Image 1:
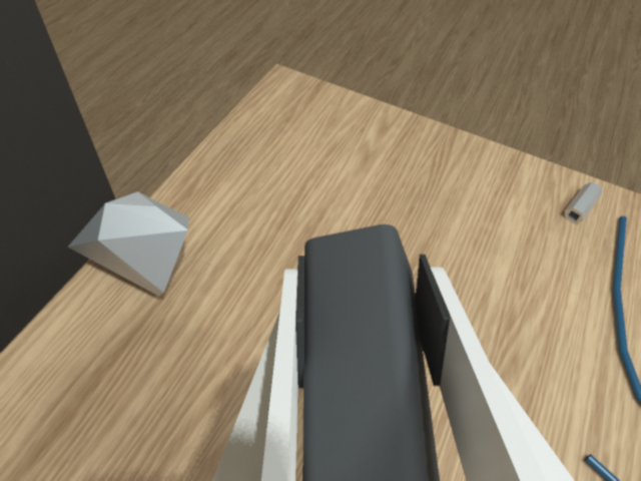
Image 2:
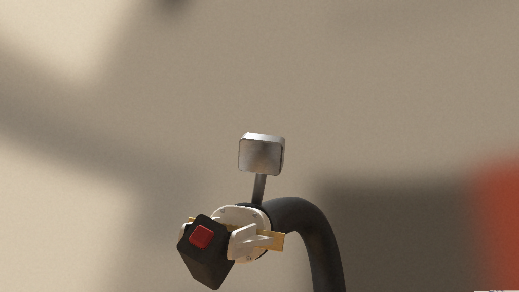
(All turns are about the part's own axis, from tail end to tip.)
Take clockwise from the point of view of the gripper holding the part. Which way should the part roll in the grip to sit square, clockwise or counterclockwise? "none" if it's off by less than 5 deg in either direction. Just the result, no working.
Clockwise
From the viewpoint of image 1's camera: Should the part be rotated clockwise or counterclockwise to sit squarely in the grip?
Clockwise
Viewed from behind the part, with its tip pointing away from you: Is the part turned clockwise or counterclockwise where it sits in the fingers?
Counterclockwise
